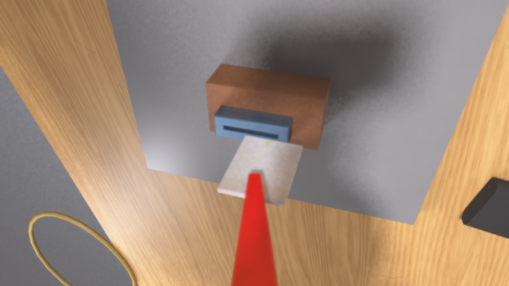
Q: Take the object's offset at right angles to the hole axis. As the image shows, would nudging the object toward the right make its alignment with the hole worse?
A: Yes

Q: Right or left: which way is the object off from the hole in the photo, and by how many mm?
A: Right, 10.6 mm
